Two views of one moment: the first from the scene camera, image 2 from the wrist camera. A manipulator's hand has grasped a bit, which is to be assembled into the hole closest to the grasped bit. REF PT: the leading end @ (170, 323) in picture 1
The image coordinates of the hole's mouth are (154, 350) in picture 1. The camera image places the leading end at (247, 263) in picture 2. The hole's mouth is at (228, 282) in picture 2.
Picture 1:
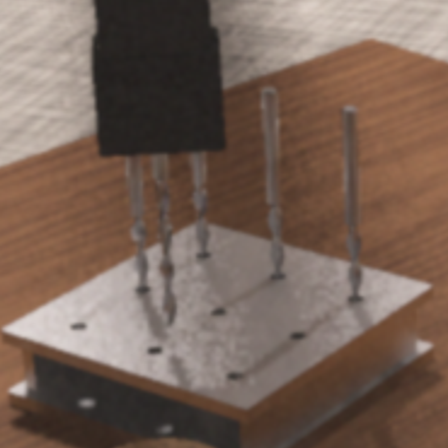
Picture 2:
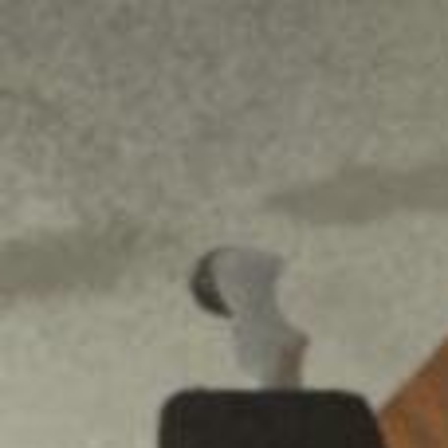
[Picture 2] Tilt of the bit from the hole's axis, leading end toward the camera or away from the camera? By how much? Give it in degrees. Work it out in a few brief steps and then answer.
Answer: Leading end at (247, 263)
10 mm back along its center line: (276, 357)
If it were straight, that would be at (281, 359)
The difference has a component of 3.0 px toward the camera
At about 22.05 px/mm, that's 3.0 / 22.05 = 0.1 mm
Its back end leans asin(0.1 / 10) = 1° that way, so its leading end points away from the camera
=> Away, 1°
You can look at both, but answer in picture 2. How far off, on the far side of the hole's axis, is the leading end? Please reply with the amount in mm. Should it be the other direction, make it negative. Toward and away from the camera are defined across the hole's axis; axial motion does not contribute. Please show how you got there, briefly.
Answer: Picture 2: leading end at (247, 263), hole at (228, 282)
Picture 1: leading end at (170, 323), hole at (154, 350)
Let g be the gap along the axis, d the offset away from picture 2's camera, and s the offset to the right in picture 2
s ≈ 1.1 mm
In picture 2 it looks -0.5 mm out along the axis: 0.42 g + 0.91 d - 0.01 s = -0.5
In picture 1 it looks 5.4 mm out along the axis: 0.89 g - 0.14 d - 0.43 s = 5.4
Solving: g = 6.1 mm, d = -3.3 mm
=> -3.3
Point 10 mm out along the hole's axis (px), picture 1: (151, 308)
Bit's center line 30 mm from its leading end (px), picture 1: (161, 191)
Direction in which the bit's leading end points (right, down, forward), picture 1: [0.01, 0.92, 0.40]
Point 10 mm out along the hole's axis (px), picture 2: (258, 374)
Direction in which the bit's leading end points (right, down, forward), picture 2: [0.01, -0.20, 0.98]
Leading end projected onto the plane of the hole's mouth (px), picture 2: (229, 211)
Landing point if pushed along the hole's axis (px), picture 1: (172, 349)
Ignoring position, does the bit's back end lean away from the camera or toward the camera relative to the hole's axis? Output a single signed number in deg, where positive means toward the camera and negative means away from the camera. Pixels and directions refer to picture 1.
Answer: -1
